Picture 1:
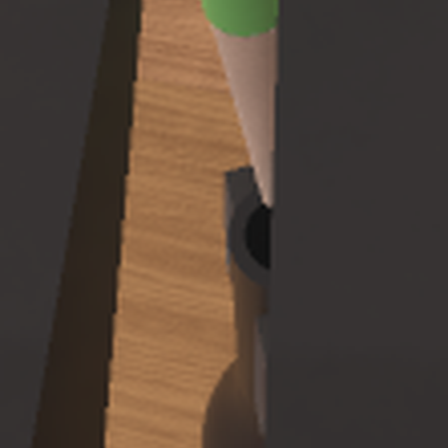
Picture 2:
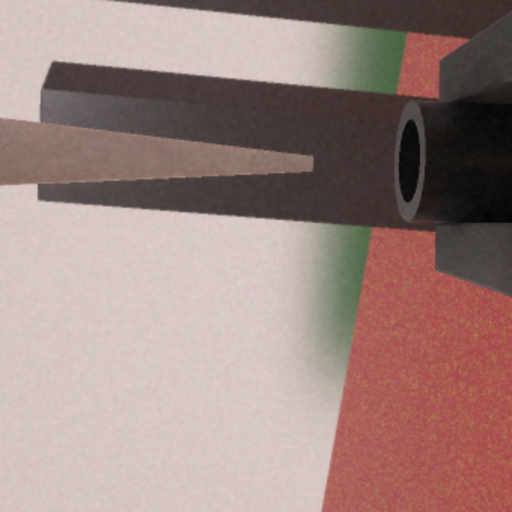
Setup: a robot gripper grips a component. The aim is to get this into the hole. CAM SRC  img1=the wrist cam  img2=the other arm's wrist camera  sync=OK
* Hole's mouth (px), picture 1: (280, 234)
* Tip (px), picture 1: (269, 199)
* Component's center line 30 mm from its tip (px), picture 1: (253, 56)
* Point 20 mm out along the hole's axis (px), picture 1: (278, 150)
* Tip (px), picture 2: (312, 163)
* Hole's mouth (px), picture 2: (408, 161)
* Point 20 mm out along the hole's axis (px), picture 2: (225, 155)
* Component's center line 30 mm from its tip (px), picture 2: (30, 152)
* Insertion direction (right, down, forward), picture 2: [0.99, 0.02, 0.14]
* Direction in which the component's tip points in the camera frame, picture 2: [0.99, 0.03, 0.10]
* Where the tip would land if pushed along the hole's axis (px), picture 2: (405, 166)
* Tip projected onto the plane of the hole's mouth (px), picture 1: (271, 241)

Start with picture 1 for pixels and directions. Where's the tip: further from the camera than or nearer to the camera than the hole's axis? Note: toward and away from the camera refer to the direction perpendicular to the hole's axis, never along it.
Nearer

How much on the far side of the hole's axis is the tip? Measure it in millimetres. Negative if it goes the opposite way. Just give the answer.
-0.8

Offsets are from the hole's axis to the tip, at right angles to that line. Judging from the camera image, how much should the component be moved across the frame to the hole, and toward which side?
1.2 mm toward the right

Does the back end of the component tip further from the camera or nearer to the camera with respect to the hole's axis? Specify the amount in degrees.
0 degrees

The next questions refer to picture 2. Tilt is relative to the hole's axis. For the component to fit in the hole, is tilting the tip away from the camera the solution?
Yes

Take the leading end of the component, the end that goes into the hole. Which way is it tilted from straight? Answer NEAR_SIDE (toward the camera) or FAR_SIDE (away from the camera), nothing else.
NEAR_SIDE
